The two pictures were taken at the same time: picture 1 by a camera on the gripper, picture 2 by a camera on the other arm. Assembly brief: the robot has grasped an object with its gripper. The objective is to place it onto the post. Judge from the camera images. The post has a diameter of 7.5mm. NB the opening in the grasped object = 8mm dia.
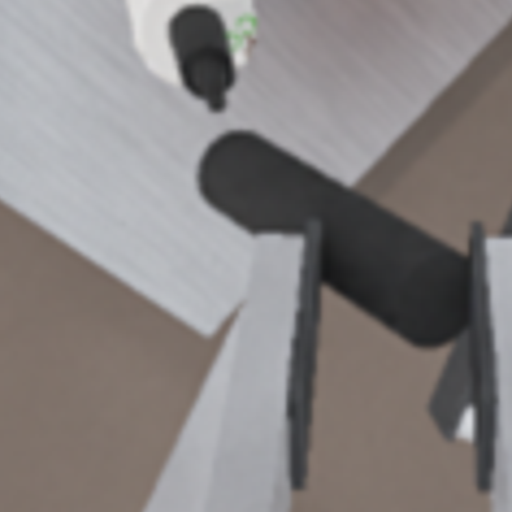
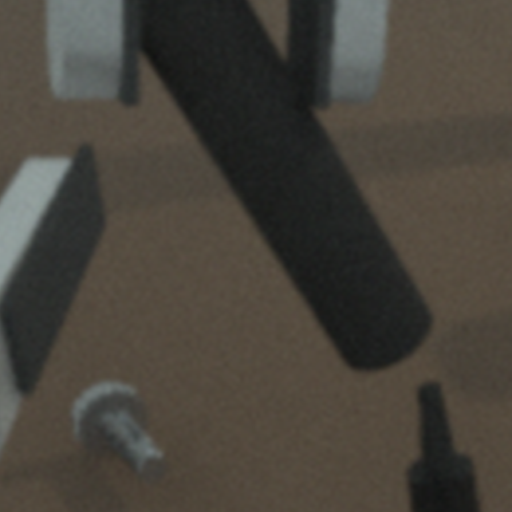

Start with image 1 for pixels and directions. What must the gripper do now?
Tilt the object's rear end 22° left, pivoting on its leading end. Shift the object 7.2 mm towards the camera. Then push it straight on.

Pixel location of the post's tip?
(217, 104)

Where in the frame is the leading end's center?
(234, 170)

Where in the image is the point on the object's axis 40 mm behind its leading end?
(433, 296)

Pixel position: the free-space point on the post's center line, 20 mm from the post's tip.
(239, 181)

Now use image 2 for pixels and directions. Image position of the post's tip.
(429, 387)

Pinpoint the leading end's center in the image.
(388, 338)

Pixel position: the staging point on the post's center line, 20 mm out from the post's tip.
(403, 193)

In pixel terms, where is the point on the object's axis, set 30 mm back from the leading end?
(238, 95)

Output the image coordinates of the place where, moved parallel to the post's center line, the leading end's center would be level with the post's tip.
(392, 363)

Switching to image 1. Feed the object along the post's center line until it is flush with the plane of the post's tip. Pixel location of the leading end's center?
(231, 160)

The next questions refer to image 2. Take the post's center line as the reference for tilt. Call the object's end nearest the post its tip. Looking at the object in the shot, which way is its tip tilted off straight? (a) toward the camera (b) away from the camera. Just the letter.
b

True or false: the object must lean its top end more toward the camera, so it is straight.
False
